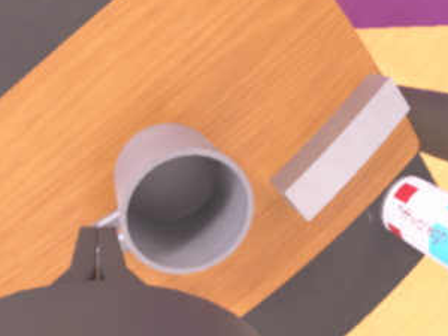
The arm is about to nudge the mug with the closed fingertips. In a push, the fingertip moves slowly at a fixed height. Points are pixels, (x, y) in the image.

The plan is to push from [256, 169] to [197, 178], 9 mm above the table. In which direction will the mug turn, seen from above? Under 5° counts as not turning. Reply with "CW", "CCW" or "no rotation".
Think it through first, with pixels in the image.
In the image, it goes mostly left.
The center of mass is at [167, 194]. Projected to the push's height, it's at [162, 183].
The push's line passes through the center of mass.
Pushing left, through the center of mass, slides it with almost no turn.
Answer: no rotation
